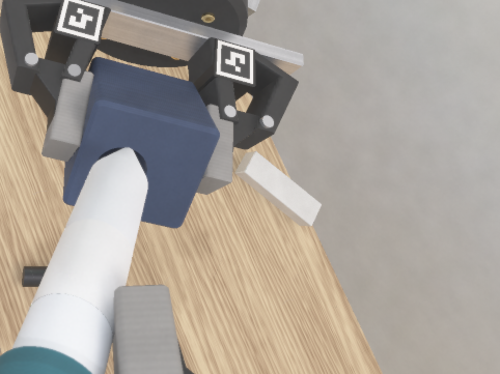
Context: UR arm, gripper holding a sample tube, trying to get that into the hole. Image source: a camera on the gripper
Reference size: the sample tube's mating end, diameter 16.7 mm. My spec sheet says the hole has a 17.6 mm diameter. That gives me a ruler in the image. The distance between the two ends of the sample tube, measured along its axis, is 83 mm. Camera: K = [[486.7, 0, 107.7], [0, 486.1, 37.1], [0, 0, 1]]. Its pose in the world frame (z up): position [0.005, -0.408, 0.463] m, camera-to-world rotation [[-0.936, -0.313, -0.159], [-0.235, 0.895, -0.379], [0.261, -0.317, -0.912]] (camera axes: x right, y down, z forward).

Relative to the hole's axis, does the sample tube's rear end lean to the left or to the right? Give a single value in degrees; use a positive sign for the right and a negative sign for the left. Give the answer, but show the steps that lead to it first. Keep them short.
Leading end at [127, 153]
50 mm back along its center line: [85, 280]
If it were straight, that would be at [149, 284]
The difference has a component of 62.9 px to the left
At about 4.79 px/mm, that's 62.9 / 4.79 = 13.1 mm
Its rear end leans asin(13.1 / 50) = 15° that way, so its leading end points to the right
Answer: -15
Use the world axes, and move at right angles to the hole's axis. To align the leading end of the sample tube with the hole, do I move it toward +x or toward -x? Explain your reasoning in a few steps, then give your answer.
Move to the right ≈ -3.0 mm, along [-0.88, -0.37, 0.30]
Move away from the viewer ≈ 11.5 mm, along [-0.47, 0.68, -0.56]
x: -3.0 × -0.88 + 11.5 × -0.47 = -2.8 mm
Answer: -x
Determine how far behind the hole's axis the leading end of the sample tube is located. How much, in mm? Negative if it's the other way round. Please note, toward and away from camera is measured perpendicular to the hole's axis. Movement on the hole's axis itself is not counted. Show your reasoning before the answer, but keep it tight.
Leading end at [127, 153], hole at [120, 170]
Gap along the axis ≈ 8.3 mm
Pushed straight in, it lands at [125, 139]
Its miss has a component of 30.6 px toward the viewer
Scale that way ≈ 2.66 px/mm
Offset = 30.6 / 2.66 = 11.5 mm
Answer: -11.5
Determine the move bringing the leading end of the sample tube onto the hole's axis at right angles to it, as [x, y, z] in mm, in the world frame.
[-2.8, 8.9, -7.3]
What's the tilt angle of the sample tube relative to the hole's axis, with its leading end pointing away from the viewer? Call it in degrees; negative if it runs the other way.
2
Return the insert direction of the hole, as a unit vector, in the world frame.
[0.00, -0.63, -0.77]
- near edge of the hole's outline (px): [117, 147]
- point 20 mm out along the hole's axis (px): [125, 210]
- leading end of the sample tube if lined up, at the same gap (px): [122, 186]
